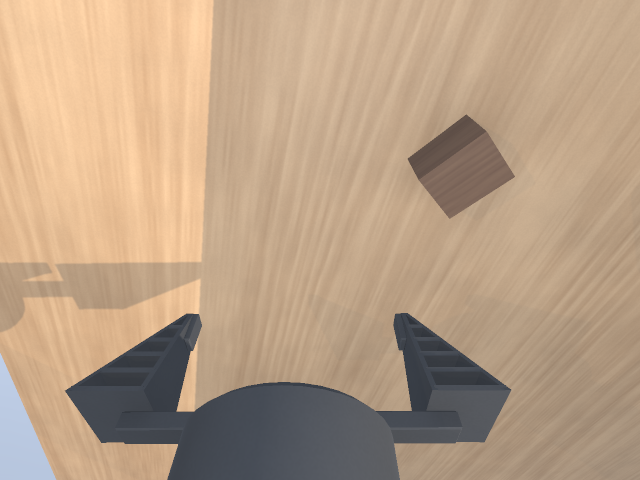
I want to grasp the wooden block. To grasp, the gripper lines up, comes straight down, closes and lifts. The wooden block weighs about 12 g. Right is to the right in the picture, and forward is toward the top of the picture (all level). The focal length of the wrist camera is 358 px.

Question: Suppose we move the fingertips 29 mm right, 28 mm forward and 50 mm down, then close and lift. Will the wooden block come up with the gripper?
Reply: No

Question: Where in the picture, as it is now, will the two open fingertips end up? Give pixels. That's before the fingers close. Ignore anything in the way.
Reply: (276, 204) and (442, 204)

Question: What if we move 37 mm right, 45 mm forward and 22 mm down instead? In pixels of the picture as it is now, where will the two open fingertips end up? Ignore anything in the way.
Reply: (285, 202) and (488, 202)

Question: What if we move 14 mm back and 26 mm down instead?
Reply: (219, 300) and (382, 300)

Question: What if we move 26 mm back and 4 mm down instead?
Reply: (213, 349) and (386, 349)

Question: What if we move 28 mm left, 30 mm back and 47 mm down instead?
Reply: (185, 295) and (326, 294)

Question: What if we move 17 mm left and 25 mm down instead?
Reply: (179, 280) and (349, 279)

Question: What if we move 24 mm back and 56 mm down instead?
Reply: (234, 276) and (374, 276)

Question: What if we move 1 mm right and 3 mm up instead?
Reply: (200, 325) and (396, 324)
